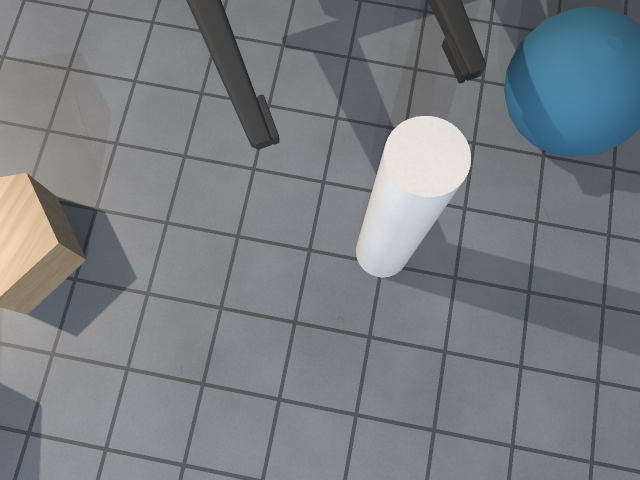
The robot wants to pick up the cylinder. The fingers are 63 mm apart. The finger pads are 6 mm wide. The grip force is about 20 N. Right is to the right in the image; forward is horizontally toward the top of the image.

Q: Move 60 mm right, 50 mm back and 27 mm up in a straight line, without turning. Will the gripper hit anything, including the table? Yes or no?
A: Yes
